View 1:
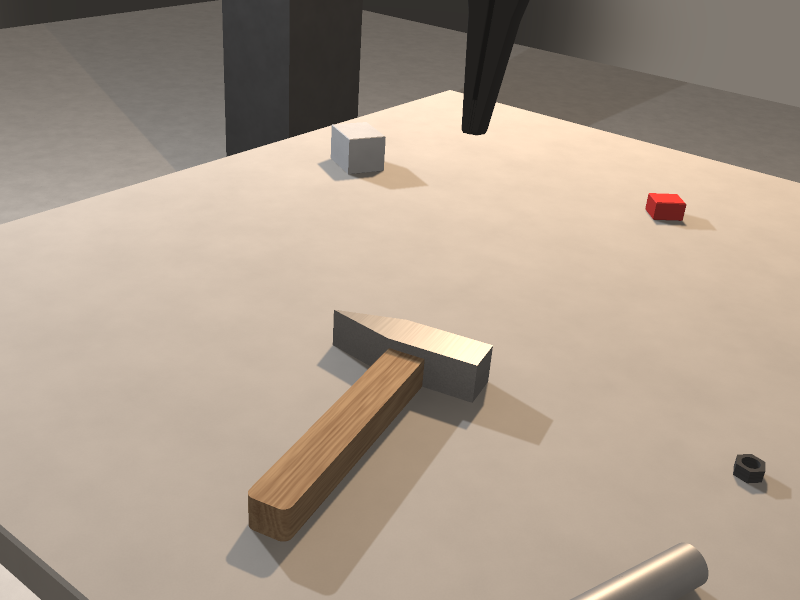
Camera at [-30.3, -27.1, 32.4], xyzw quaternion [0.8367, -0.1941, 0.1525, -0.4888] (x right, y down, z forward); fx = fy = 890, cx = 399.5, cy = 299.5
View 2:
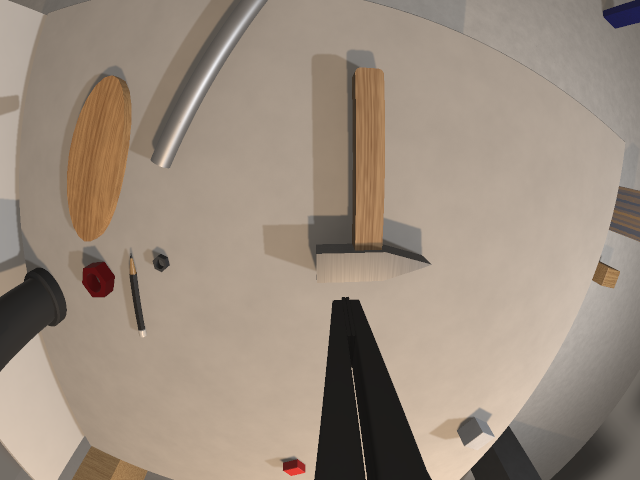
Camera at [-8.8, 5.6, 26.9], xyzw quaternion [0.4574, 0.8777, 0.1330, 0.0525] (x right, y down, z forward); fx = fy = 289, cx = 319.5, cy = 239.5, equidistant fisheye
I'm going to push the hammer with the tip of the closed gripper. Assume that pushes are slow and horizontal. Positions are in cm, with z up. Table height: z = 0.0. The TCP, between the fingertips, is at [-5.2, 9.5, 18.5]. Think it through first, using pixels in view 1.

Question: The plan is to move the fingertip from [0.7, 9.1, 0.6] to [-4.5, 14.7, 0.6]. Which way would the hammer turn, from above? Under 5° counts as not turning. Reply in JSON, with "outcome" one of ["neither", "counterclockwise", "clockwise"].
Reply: Center of mass: [414, 360]
Path: [526, 399] to [412, 371]
Looking along the push, its line passes 0.1 cm left of the center of mass.
That leaves almost no lever to turn it.
Answer: {"outcome": "neither"}
